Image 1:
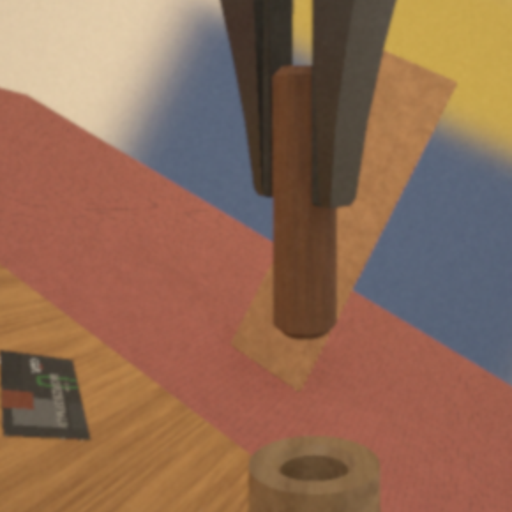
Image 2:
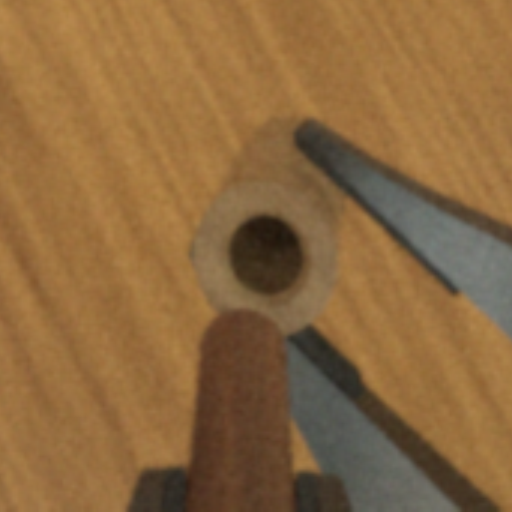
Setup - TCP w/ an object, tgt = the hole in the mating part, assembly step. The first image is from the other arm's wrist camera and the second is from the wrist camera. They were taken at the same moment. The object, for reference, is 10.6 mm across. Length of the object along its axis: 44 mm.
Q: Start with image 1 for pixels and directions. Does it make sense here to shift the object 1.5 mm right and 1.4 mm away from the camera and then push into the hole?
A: No. Swing the object's back end 11° away from the camera, pivoting on its tip. Then make that move, and push it straight in.
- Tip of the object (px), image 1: x=305, y=330
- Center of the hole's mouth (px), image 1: x=314, y=461
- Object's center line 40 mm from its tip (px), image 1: x=304, y=89
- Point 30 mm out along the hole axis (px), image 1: x=314, y=269
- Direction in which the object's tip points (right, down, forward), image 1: [0.00, 1.00, 0.02]
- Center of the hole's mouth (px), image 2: x=264, y=258
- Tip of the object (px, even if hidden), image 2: x=243, y=343
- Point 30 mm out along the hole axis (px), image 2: x=230, y=366
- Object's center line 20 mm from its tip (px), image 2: x=241, y=470
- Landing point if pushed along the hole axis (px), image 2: x=264, y=273
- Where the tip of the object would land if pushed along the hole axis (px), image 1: x=304, y=465
